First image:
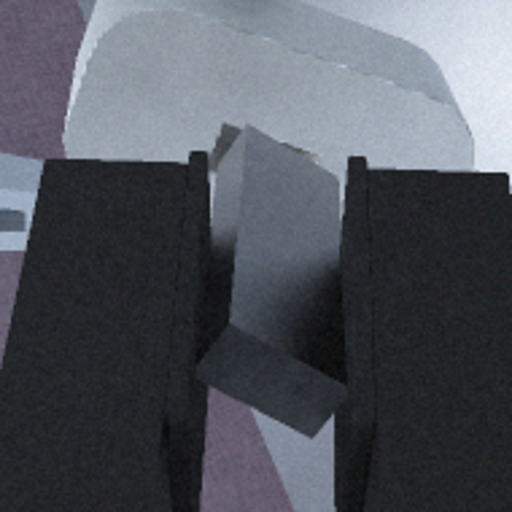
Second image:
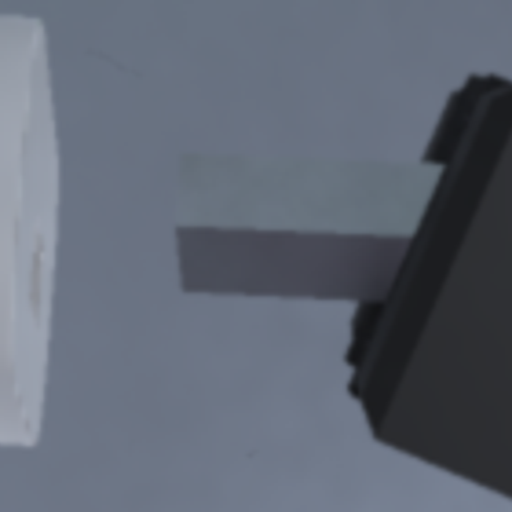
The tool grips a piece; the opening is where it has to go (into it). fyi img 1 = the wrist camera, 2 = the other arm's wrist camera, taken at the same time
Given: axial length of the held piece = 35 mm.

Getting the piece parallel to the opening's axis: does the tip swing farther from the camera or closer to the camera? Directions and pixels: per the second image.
closer
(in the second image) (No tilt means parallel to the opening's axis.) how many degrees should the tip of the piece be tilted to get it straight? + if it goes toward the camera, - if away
+5.3°
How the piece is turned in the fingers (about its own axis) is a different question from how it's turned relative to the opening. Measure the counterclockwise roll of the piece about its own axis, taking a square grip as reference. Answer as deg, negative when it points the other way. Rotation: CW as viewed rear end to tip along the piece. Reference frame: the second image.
-31.1
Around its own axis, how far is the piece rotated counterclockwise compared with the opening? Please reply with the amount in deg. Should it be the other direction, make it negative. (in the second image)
-11.0
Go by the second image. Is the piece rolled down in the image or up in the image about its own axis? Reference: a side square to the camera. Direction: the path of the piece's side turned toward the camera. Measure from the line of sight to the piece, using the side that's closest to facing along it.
up
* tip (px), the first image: (278, 171)
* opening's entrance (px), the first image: (262, 162)
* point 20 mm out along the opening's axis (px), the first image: (277, 263)
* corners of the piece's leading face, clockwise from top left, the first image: (247, 123), (338, 177), (308, 217), (217, 165)
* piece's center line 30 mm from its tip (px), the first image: (273, 347)
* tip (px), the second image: (181, 224)
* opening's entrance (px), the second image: (37, 273)
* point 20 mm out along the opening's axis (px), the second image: (334, 293)
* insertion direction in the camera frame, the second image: [-0.99, -0.06, 0.08]
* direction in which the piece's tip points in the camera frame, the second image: [-0.98, -0.05, 0.17]
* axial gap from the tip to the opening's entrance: 9.5 mm
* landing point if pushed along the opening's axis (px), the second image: (41, 215)
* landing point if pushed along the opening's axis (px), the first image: (271, 128)
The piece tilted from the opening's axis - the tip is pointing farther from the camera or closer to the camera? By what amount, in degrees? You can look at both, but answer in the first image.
farther, 2.3 deg
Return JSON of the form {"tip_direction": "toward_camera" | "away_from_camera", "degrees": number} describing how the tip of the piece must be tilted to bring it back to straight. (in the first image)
{"tip_direction": "toward_camera", "degrees": 2.3}
